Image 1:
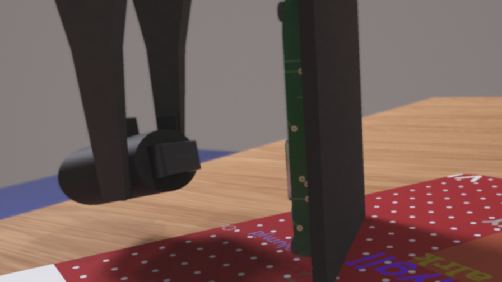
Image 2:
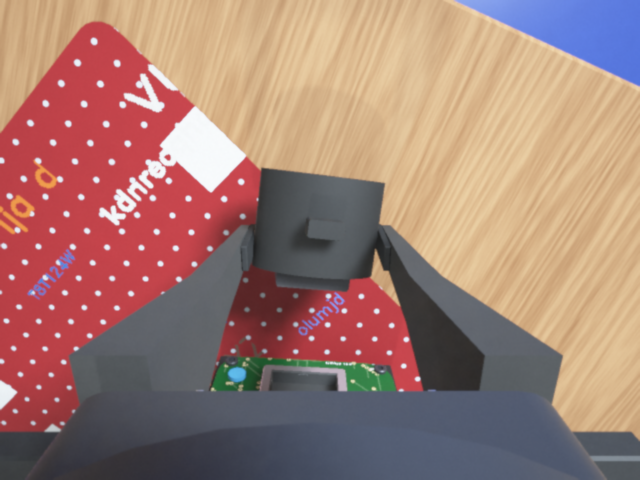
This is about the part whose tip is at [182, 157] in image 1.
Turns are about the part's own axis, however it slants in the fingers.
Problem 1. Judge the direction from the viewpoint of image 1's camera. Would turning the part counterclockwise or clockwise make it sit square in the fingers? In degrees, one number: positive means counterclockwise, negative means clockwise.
8

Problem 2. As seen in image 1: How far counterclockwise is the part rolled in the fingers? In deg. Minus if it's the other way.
-8
